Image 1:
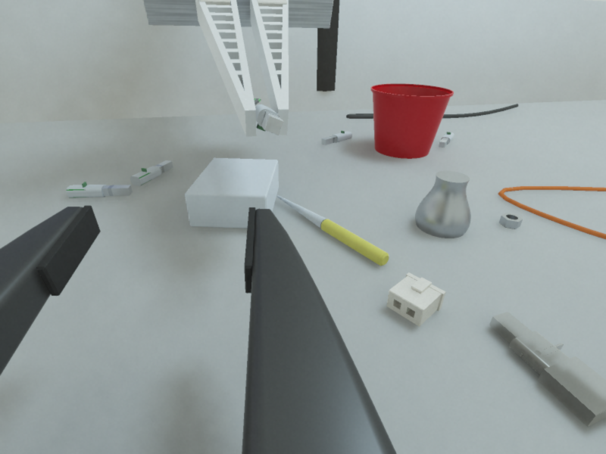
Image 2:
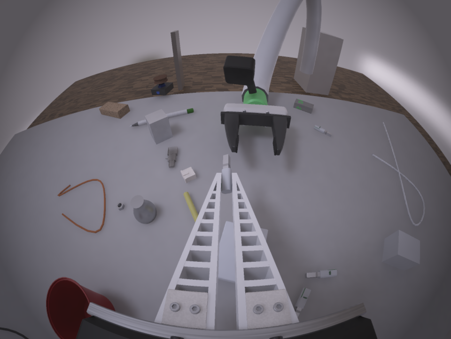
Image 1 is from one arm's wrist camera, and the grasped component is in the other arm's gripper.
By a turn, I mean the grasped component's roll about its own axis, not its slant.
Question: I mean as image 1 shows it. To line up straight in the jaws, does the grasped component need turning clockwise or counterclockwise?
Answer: Counterclockwise
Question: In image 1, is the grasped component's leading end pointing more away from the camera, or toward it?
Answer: Toward
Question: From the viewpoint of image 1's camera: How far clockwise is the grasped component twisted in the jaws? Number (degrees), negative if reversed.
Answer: +23
